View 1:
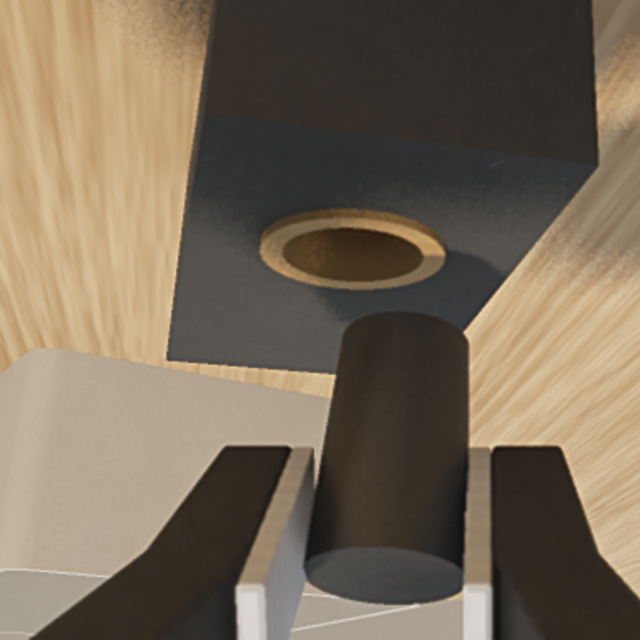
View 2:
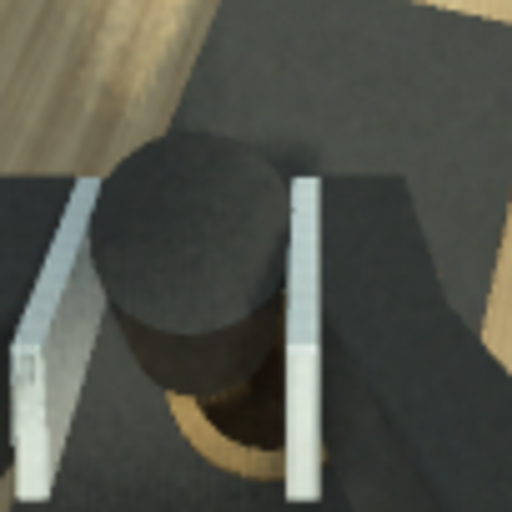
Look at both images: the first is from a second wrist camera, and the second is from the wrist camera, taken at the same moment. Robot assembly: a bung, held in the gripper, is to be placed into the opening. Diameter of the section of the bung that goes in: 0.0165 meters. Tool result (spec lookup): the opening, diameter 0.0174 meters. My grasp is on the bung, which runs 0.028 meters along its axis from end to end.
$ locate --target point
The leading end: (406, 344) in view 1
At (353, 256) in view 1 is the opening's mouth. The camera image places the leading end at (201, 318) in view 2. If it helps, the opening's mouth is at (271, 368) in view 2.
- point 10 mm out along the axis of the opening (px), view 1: (349, 333)
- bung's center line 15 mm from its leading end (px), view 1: (395, 462)
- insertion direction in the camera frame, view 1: [0.00, -0.90, 0.43]
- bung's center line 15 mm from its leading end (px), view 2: (196, 274)
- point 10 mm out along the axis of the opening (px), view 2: (269, 325)
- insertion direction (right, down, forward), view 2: [0.00, 0.68, 0.73]
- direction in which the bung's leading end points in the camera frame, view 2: [-0.04, 0.53, 0.85]
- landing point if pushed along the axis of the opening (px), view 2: (207, 368)
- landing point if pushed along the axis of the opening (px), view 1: (408, 256)
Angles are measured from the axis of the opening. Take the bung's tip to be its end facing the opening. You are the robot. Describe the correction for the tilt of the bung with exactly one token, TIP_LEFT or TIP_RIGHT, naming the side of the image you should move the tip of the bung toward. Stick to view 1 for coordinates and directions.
TIP_LEFT
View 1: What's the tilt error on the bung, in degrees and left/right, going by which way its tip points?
3° right
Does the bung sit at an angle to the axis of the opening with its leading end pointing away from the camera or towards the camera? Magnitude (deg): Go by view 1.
11° away
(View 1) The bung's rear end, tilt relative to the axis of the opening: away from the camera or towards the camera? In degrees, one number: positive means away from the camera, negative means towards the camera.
-11
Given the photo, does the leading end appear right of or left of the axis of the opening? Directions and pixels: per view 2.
left
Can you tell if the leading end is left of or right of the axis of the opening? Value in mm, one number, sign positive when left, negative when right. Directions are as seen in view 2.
6.8
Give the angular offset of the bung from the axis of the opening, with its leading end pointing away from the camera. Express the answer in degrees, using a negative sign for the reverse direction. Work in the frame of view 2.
11
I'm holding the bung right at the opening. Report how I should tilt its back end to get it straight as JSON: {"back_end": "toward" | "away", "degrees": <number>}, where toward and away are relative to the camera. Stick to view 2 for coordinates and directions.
{"back_end": "away", "degrees": 11}
